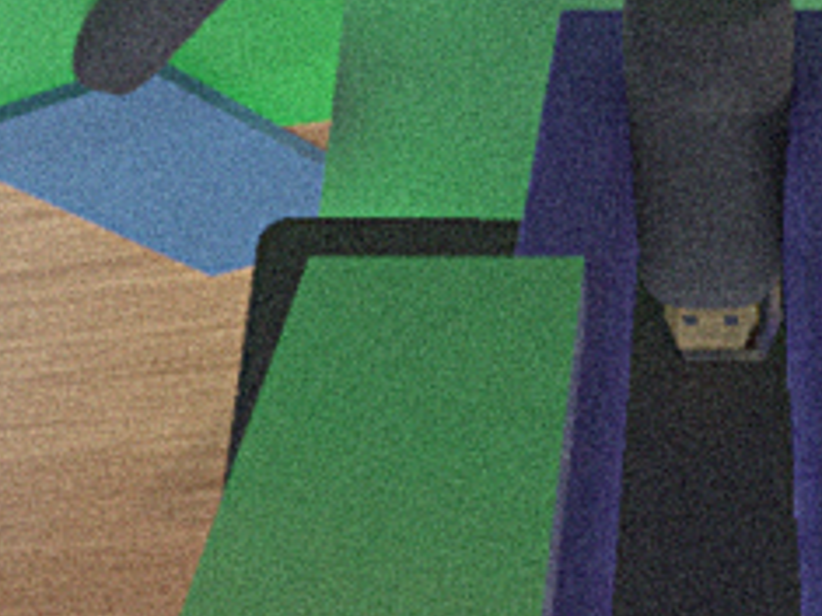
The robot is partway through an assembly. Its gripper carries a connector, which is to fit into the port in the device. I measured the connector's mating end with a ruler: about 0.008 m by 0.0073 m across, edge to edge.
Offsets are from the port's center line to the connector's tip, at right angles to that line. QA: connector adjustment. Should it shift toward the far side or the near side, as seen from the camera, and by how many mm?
Far side, 1.1 mm
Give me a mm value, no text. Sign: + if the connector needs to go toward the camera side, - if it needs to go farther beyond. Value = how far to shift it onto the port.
-1.1
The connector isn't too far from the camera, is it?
No, it isn't.
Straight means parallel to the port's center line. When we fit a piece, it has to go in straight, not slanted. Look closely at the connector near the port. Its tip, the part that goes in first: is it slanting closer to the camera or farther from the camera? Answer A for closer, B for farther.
A
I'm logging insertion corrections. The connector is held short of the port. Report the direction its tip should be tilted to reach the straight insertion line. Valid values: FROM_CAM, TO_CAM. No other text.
FROM_CAM
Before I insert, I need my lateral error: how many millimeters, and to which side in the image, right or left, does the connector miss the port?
1.3 mm, left
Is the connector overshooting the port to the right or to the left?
left
